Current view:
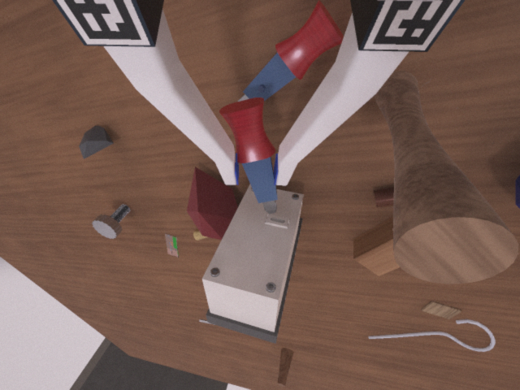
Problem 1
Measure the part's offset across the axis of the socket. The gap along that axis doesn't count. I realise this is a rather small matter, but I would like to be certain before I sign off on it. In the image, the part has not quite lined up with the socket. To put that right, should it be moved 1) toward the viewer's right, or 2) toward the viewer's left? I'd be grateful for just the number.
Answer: 1

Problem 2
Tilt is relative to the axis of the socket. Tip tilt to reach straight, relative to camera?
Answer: 3° away from the camera.

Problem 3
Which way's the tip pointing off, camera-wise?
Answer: Toward the camera.

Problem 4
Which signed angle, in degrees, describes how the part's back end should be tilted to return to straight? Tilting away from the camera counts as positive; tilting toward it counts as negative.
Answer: -3°

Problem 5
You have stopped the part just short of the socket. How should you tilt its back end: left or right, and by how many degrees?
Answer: Right, 15°

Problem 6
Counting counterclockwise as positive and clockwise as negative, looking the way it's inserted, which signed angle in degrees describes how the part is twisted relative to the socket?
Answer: 16°

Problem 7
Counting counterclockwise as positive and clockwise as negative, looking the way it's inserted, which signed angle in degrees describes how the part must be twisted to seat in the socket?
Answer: -16°

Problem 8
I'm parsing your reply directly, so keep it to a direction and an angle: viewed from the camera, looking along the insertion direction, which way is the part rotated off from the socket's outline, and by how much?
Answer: counterclockwise 16°

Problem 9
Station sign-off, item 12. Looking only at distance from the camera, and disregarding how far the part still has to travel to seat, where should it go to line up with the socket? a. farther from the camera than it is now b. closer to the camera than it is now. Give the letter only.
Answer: b

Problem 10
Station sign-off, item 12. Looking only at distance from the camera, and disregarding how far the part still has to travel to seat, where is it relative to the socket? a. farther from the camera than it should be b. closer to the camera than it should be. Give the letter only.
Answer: a

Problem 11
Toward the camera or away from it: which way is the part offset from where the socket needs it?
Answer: Away
